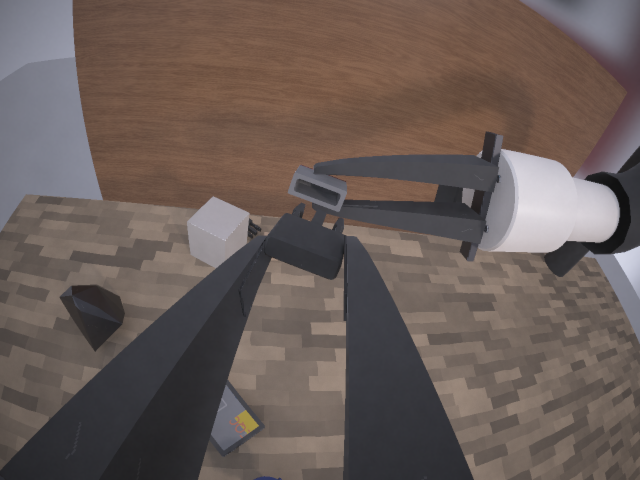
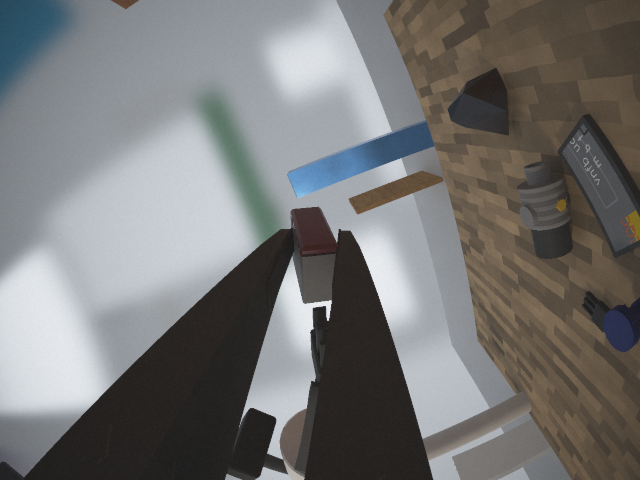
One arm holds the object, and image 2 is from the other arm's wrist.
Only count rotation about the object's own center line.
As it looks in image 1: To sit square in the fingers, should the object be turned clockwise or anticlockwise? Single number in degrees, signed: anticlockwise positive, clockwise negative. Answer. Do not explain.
20
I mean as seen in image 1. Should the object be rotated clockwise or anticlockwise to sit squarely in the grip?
anticlockwise
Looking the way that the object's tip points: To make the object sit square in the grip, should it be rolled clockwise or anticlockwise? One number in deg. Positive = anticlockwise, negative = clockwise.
20
